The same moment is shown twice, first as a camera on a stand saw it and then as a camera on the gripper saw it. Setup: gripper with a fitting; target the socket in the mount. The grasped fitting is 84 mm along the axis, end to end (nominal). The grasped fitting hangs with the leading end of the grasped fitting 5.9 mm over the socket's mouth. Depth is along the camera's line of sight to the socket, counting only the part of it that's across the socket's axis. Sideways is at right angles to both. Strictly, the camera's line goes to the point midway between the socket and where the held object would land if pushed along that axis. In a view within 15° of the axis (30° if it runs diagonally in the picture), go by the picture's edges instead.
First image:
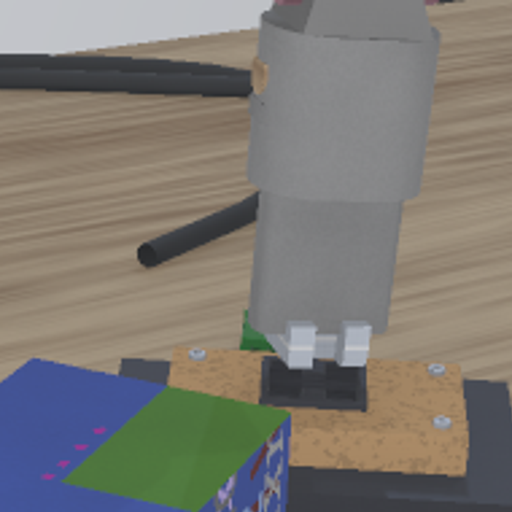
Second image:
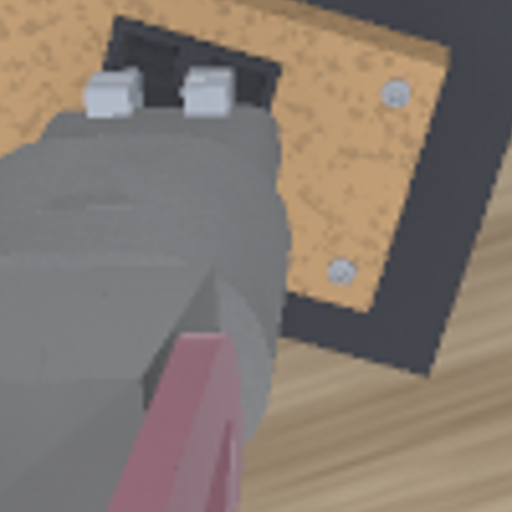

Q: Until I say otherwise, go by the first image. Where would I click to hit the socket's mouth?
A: [313, 379]
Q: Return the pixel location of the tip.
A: [314, 352]
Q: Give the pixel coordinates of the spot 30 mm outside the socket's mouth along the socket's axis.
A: [322, 245]
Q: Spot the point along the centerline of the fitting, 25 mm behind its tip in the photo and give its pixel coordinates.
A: [327, 239]
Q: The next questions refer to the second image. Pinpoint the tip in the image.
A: [170, 131]
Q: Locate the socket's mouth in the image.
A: [178, 120]
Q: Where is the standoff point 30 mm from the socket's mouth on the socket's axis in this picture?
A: [134, 207]
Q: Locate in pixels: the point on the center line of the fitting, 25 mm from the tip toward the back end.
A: [143, 201]
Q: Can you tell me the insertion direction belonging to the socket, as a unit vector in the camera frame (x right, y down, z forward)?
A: [0.00, -0.43, 0.90]
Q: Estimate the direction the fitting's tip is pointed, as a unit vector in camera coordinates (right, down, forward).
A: [-0.06, -0.40, 0.91]
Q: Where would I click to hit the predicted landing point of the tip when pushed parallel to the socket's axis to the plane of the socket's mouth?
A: [178, 115]
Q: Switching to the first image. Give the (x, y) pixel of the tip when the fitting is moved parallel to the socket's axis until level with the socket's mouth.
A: [312, 378]
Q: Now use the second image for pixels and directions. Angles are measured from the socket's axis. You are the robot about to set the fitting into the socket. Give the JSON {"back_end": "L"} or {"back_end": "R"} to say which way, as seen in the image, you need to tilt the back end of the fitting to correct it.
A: {"back_end": "L"}
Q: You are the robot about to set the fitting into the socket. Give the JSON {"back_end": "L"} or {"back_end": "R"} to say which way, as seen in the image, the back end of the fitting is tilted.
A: {"back_end": "R"}
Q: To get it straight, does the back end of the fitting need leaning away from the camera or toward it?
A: Away from the camera
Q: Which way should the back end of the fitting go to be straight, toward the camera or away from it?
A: Away from the camera, by 3°.
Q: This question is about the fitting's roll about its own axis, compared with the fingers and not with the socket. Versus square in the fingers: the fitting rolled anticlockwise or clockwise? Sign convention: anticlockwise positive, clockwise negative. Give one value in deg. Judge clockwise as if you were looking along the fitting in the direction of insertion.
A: 0
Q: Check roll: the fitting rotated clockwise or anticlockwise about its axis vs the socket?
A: Anticlockwise
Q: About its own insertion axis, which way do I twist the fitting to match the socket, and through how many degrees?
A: Clockwise, through 18 degrees.
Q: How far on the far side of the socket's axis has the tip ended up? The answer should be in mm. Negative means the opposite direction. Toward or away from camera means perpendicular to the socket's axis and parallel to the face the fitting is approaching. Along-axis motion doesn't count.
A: -1
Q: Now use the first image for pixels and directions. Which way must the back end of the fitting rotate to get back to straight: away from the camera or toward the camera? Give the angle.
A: Toward the camera, 2°
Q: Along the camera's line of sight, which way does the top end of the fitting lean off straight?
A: Away from the camera
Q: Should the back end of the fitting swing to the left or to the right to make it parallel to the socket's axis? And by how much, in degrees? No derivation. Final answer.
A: 3 degrees left
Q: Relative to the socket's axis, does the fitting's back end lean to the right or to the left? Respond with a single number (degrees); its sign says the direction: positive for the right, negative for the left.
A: 3
